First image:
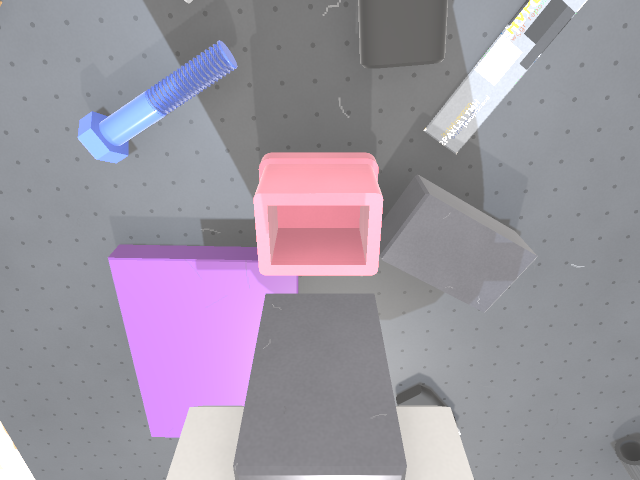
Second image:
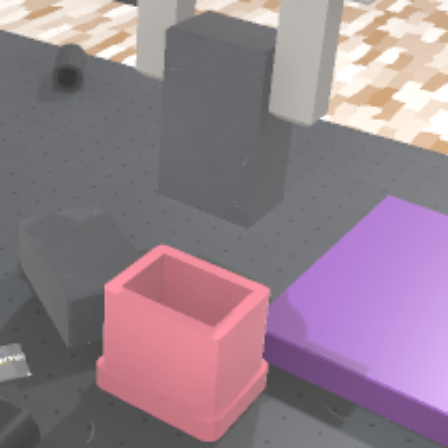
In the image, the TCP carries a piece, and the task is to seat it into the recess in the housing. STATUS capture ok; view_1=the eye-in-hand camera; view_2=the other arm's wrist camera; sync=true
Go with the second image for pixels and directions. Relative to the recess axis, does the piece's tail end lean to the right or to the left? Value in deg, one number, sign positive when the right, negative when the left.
+1
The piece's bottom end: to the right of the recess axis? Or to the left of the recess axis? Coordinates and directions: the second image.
right
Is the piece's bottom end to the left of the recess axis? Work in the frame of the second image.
no
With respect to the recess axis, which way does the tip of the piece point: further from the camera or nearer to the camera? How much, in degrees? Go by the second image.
nearer, 1°
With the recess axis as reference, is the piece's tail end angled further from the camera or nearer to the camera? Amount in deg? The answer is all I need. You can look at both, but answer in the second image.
further, 1°
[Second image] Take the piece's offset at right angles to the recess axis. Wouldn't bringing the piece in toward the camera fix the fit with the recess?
Yes
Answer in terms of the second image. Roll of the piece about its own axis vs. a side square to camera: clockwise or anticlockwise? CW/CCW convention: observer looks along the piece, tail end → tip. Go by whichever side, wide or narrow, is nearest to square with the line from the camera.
clockwise
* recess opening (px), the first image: (318, 236)
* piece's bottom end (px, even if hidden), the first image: (320, 319)
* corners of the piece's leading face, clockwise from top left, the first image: (269, 294), (370, 294), (366, 343), (273, 343)
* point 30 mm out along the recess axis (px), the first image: (318, 291)
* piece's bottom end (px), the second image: (220, 200)
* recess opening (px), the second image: (187, 288)
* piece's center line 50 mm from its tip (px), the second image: (234, 34)
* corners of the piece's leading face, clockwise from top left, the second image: (162, 197), (196, 174), (277, 204), (246, 229)
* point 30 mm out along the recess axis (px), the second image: (193, 198)
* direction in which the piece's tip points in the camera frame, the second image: [-0.07, 0.87, 0.49]
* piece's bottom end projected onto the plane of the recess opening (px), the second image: (215, 263)
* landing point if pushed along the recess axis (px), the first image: (320, 277)
